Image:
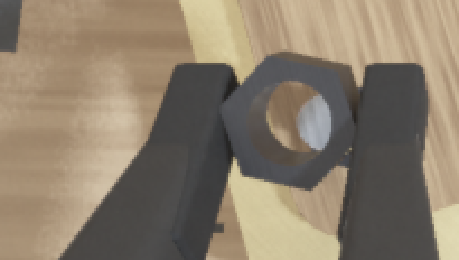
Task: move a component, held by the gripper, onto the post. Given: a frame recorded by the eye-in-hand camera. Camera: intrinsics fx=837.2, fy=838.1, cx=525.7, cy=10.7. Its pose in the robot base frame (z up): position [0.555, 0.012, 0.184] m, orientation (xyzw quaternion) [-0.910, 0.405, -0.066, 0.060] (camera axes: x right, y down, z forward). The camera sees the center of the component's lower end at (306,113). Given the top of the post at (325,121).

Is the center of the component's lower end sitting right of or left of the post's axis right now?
Right
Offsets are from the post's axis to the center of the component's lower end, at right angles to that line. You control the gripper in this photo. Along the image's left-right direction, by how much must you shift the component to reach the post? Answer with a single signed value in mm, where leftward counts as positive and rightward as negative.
+1.1 mm
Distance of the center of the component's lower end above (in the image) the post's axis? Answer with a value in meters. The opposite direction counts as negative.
0.0003
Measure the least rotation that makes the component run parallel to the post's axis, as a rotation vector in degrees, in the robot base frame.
[-4, 11, 0]
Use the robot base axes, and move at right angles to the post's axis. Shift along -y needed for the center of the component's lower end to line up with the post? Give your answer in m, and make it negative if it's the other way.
-0.0006
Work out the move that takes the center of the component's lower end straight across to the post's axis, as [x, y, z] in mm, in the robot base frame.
[-0.9, 0.6, 0.0]
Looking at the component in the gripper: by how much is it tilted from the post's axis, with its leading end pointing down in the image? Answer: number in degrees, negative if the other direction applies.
-11
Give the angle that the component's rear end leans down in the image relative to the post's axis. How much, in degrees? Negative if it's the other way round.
11
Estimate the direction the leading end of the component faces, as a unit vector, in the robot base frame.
[0.19, 0.07, -0.98]
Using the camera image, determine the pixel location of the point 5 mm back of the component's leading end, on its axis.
(293,120)
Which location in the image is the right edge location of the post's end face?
(354,121)
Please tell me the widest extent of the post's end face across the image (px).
58 px
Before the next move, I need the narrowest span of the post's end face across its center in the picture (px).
56 px
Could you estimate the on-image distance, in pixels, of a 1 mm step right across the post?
7.5
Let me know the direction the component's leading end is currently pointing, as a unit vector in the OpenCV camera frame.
[0.00, -0.03, 1.00]
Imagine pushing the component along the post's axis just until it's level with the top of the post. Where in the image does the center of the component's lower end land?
(334,119)
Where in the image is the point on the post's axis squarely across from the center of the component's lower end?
(296,115)
